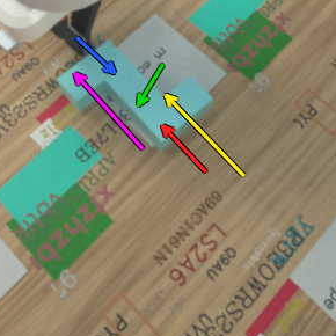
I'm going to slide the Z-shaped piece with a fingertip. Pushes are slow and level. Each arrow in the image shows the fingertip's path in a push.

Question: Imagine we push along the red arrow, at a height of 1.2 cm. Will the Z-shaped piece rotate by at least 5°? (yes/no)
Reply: no
